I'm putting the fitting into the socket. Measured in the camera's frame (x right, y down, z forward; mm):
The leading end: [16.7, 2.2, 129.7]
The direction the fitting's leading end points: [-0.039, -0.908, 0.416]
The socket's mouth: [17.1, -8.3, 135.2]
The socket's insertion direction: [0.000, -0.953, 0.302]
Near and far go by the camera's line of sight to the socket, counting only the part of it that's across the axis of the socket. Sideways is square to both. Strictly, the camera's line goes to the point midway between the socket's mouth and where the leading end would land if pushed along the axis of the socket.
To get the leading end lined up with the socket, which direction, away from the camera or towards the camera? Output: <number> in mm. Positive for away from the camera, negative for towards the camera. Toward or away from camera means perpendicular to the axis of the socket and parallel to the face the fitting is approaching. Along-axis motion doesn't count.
2.1
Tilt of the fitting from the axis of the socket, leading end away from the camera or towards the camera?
Away
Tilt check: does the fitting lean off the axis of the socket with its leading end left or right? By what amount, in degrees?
3.2 degrees left
